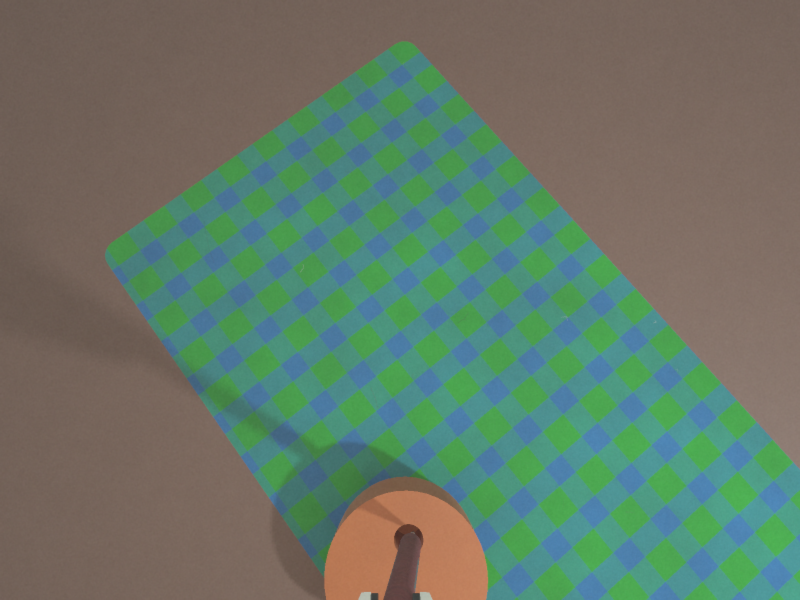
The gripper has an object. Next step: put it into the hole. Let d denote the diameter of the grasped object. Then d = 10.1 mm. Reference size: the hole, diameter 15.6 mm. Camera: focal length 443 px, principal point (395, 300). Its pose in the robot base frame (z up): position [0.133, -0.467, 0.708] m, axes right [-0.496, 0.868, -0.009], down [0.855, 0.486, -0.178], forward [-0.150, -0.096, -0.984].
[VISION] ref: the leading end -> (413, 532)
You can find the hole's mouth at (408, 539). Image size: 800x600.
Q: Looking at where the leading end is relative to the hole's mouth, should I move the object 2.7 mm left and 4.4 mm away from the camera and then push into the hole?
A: No. Tilt the object's rear end 5° right and 4° away from the camera, pivoting on its leading end. Then make that move, and guide it straight in.
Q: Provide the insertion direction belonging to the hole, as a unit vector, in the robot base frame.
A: [0.00, 0.00, -1.00]
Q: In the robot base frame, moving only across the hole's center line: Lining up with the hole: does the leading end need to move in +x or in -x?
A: +x
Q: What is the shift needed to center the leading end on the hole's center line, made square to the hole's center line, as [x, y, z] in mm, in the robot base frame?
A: [5.2, 0.2, 0.0]
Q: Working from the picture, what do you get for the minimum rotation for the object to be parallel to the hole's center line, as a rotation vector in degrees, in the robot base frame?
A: [-6, 1, 0]
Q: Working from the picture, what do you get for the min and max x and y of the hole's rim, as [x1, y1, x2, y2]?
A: [393, 524, 423, 556]
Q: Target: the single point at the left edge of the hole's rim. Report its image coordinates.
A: (393, 541)
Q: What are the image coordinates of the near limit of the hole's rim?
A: (407, 524)
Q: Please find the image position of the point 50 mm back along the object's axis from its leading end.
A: (406, 563)
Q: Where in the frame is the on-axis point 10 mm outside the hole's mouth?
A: (409, 546)
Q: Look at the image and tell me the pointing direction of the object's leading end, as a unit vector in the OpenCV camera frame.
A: [0.09, 0.24, 0.97]
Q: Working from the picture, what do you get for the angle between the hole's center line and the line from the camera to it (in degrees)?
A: 18°
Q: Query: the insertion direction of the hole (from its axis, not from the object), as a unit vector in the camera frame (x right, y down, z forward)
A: [0.01, 0.18, 0.98]
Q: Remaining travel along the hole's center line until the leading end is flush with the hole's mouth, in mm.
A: 2.6 mm
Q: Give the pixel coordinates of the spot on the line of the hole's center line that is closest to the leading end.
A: (408, 541)
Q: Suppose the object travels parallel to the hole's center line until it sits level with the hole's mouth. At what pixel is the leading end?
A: (413, 530)
